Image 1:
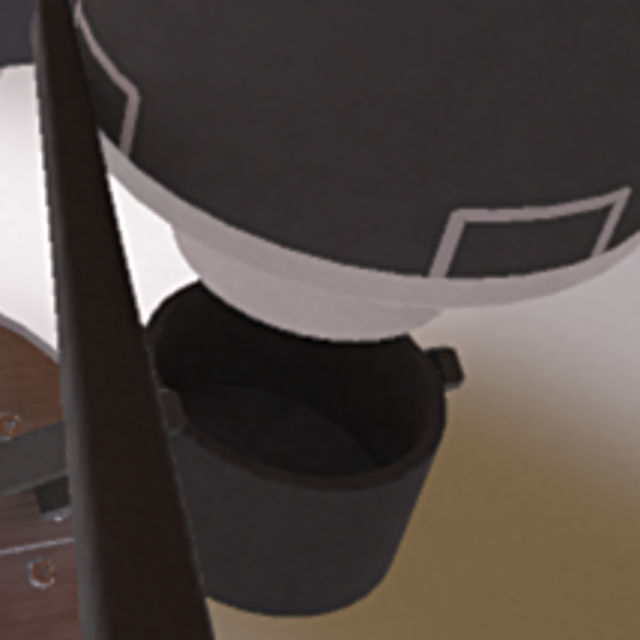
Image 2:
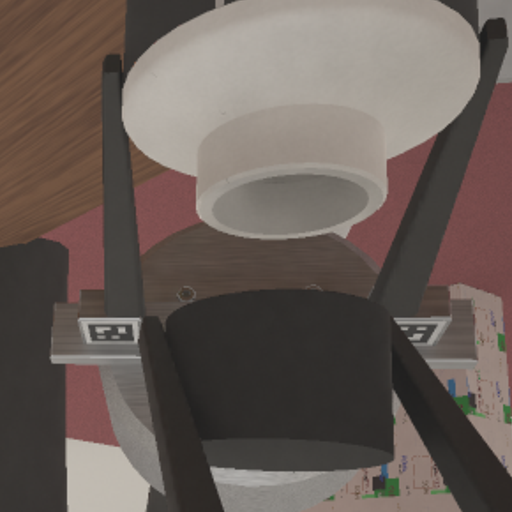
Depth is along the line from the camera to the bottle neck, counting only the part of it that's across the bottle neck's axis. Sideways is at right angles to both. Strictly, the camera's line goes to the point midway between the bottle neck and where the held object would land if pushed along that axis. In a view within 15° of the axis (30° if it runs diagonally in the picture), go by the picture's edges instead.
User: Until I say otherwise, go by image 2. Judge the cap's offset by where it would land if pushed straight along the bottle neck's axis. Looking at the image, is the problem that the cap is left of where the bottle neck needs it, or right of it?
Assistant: It's left of it.
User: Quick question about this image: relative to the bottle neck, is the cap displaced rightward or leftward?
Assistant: It's displaced leftward.
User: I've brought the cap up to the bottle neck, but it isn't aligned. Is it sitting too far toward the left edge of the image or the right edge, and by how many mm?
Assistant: The left edge, 2.2 mm
